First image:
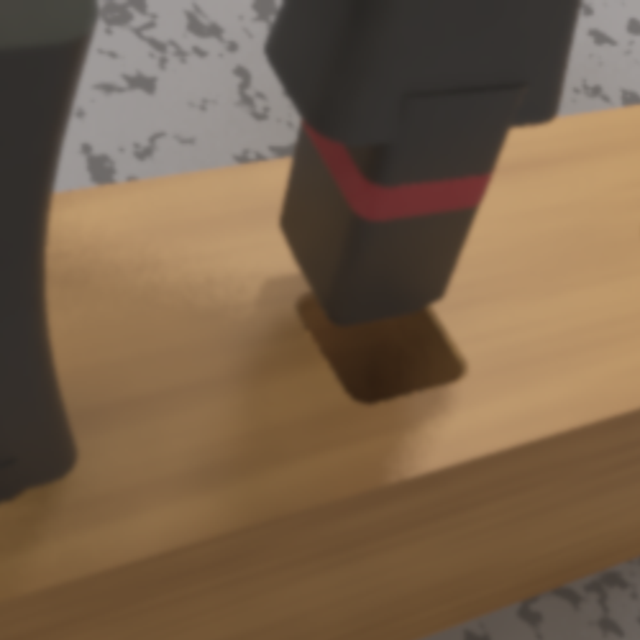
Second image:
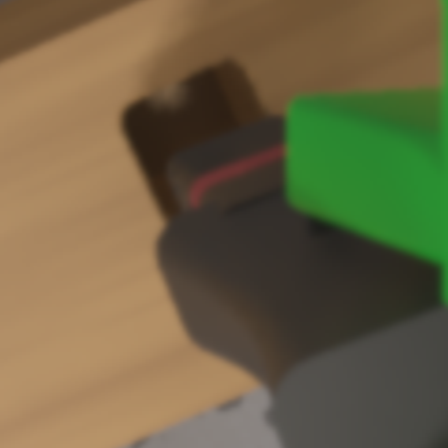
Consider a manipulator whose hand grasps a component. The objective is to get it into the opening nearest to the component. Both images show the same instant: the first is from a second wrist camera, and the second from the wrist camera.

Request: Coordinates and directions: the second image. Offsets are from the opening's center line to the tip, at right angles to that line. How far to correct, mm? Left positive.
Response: 2.3 mm
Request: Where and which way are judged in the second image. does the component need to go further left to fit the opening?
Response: yes
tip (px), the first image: (356, 280)
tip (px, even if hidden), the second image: (244, 190)
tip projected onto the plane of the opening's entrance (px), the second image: (237, 184)
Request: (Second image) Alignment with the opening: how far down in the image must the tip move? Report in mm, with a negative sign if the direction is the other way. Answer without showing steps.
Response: -2.9
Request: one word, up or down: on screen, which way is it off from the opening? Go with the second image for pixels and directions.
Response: down
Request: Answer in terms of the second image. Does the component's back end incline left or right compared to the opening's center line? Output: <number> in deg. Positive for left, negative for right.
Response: 0
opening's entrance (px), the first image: (383, 337)
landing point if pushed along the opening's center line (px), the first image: (349, 302)
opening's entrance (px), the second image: (205, 144)
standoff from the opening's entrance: 2.2 mm
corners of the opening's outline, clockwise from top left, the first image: (291, 298), (407, 274), (472, 375), (356, 406)
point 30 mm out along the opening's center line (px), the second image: (313, 240)
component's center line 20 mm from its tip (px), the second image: (318, 258)
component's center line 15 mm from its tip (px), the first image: (409, 103)
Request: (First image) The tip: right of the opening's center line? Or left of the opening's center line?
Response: left
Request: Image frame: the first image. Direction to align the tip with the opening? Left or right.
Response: right
